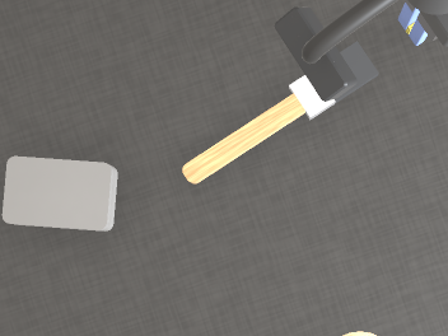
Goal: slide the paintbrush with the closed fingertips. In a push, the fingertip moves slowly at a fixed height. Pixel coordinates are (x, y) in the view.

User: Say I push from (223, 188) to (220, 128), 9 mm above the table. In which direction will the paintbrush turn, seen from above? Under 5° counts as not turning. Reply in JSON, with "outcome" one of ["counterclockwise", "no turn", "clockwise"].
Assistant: {"outcome": "clockwise"}
